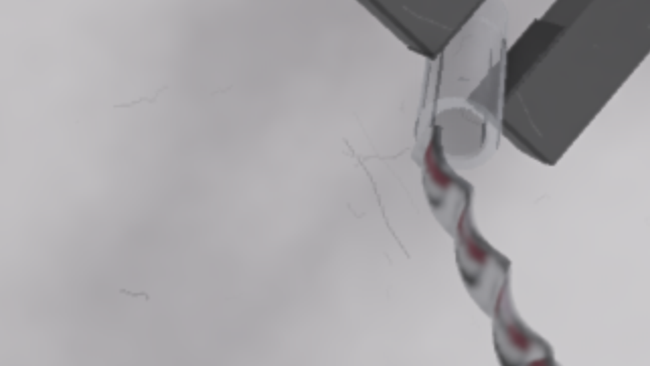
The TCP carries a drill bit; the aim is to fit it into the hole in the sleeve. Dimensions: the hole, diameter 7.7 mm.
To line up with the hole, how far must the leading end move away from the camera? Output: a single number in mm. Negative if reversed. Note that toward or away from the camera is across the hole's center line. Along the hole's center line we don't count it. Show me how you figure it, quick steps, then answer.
Leading end at (426, 143), hole at (457, 134)
Gap along the axis ≈ 6.2 mm
Pushed straight in, it lands at (430, 117)
Its miss has a component of 12.7 px closer to the camera
Scale that way ≈ 6.23 px/mm
Offset = 12.7 / 6.23 = 2.0 mm
So: +2.0
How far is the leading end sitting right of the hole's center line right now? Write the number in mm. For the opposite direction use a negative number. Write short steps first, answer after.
Leading end at (426, 143), hole at (457, 134)
Gap along the axis ≈ 6.2 mm
Pushed straight in, it lands at (430, 117)
Its miss has a component of 28.9 px left
Scale that way ≈ 7.45 px/mm
Offset = 28.9 / 7.45 = 3.9 mm
So: -3.9
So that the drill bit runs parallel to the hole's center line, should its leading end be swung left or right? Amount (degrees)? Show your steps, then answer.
Leading end at (426, 143)
30 mm back along its center line: (491, 282)
If it were straight, that would be at (404, 288)
The difference has a component of 85.7 px right
At about 8.78 px/mm, that's 85.7 / 8.78 = 9.8 mm
Its tail end leans asin(9.8 / 30) = 19° that way, so its leading end points left
So: 19° right
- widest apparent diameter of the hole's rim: 57 px
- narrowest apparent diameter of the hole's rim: 47 px
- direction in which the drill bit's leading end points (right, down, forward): [-0.33, -0.60, 0.73]
